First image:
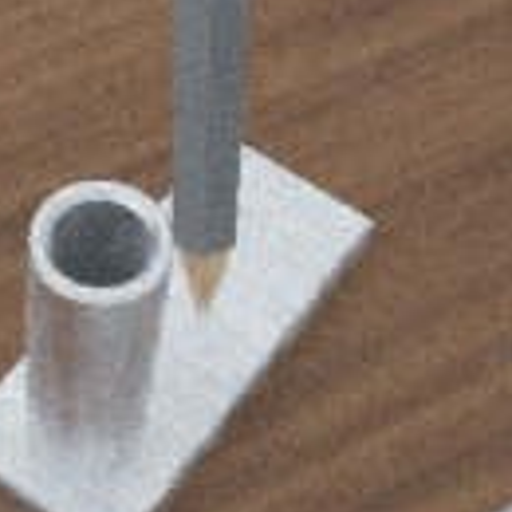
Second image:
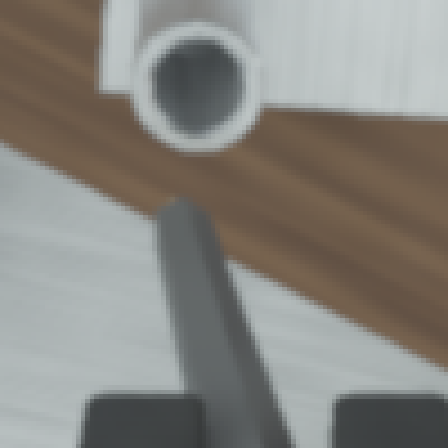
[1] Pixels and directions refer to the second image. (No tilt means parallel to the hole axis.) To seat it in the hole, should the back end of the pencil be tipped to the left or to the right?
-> left

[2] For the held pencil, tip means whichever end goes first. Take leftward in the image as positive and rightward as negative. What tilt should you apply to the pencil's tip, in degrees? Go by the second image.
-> -3°

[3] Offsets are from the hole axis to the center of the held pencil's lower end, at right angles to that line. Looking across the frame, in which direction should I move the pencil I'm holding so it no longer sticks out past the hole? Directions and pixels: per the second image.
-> To the right.

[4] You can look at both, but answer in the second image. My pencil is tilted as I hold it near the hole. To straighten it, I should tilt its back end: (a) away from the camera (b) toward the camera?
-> a

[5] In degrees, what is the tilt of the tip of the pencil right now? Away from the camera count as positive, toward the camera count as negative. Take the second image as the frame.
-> +7°

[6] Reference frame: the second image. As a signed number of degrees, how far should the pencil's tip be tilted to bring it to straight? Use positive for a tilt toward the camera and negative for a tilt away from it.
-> +7°

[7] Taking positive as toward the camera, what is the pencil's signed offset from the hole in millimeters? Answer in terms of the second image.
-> -15.4 mm

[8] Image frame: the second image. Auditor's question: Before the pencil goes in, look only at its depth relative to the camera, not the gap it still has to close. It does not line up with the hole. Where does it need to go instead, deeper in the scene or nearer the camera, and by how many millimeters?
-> Nearer the camera, 15.4 mm

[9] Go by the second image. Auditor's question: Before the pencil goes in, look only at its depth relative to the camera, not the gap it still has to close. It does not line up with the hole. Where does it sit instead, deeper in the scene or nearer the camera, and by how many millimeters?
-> Deeper in the scene, 15.4 mm
